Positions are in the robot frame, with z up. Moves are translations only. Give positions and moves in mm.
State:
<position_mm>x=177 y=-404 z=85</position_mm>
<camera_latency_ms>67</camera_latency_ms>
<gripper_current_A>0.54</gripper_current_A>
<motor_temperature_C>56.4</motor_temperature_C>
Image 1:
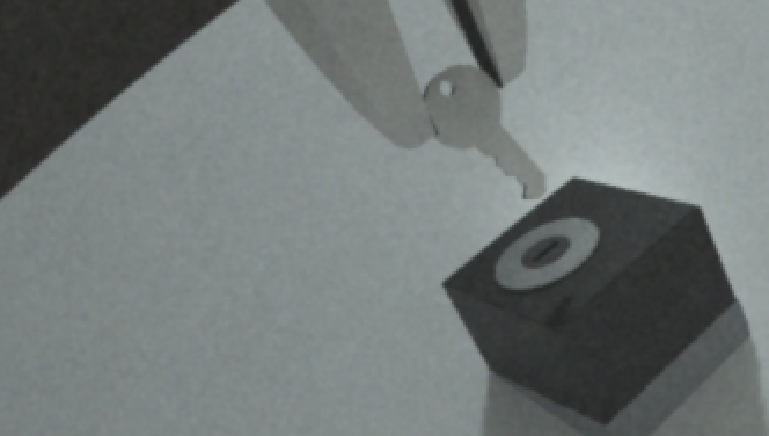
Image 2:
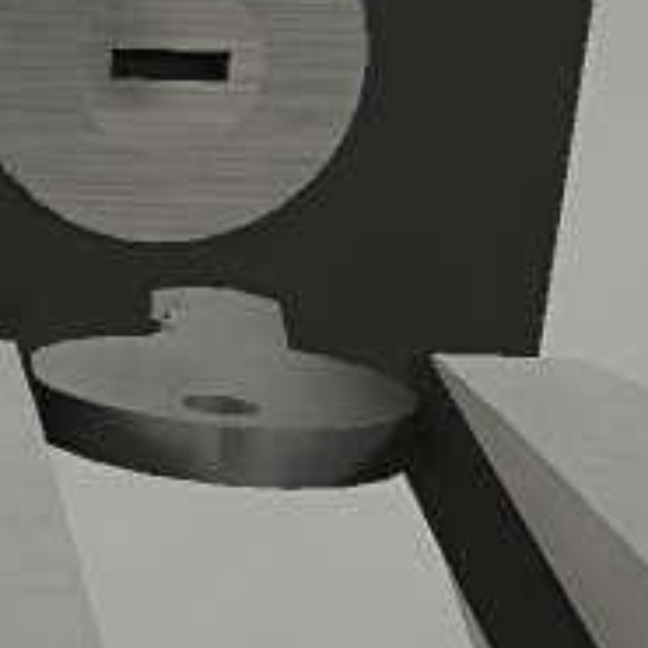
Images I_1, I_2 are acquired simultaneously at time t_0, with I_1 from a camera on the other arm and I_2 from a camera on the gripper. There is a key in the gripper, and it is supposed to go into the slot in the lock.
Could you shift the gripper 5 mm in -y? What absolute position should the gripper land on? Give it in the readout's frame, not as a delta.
x=177 y=-409 z=85
